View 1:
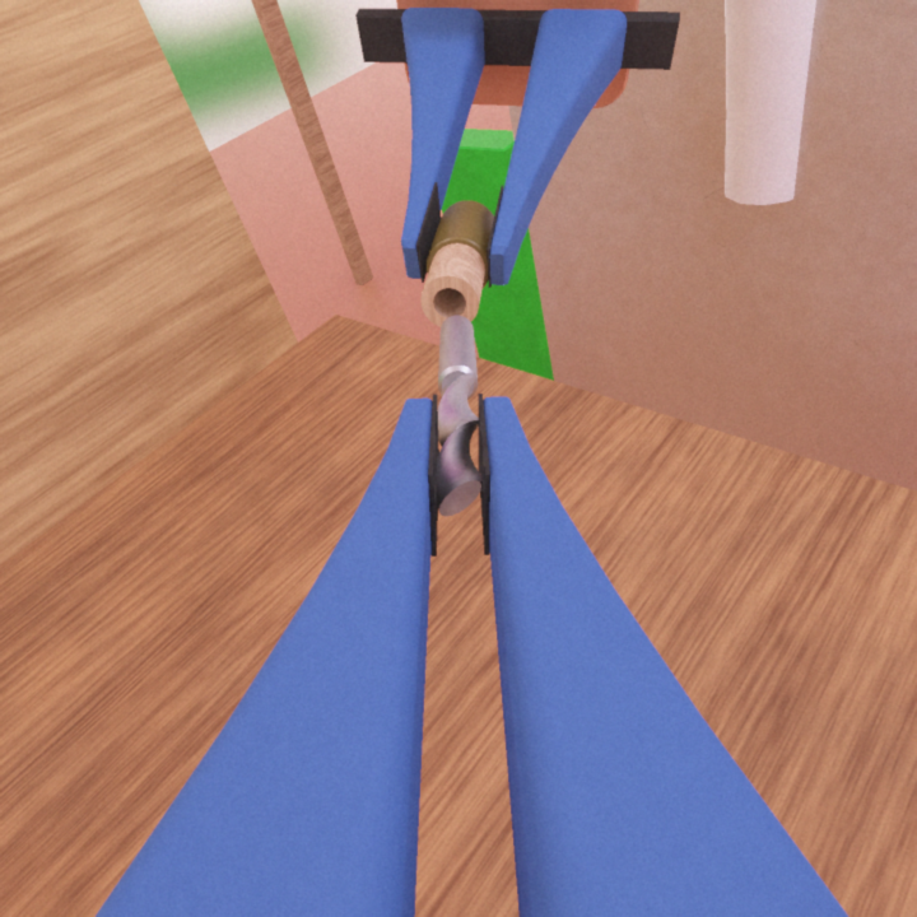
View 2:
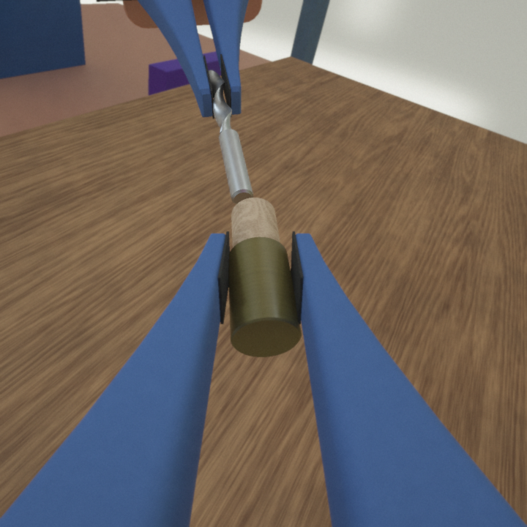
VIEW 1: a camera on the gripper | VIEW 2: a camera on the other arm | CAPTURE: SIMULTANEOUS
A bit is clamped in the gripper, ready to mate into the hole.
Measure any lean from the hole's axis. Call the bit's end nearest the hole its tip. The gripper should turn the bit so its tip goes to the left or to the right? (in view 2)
So the tip goes to the left.
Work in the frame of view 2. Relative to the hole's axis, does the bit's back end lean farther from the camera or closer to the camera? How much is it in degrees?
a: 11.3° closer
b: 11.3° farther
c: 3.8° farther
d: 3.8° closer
a
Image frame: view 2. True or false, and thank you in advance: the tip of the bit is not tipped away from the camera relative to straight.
False
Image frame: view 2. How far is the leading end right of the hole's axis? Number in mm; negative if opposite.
-3
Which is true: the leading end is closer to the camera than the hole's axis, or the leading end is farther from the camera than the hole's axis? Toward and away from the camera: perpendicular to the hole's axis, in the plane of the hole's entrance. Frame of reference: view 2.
Farther
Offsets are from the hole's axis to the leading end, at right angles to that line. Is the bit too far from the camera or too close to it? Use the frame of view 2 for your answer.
Too far from the camera, by 1 mm.
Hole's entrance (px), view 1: (449, 303)
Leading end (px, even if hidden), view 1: (456, 330)
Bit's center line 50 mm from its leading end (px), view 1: (458, 426)
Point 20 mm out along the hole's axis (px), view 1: (438, 345)
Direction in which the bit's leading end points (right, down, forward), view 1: [0.00, -0.49, 0.87]
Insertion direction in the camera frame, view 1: [0.11, -0.64, 0.76]
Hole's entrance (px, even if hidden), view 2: (253, 215)
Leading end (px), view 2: (242, 198)
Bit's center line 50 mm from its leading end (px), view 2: (222, 108)
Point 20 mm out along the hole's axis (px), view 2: (249, 179)
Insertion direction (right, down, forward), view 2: [0.08, 0.73, -0.68]
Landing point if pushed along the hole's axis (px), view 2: (244, 218)
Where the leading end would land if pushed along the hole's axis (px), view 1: (461, 308)
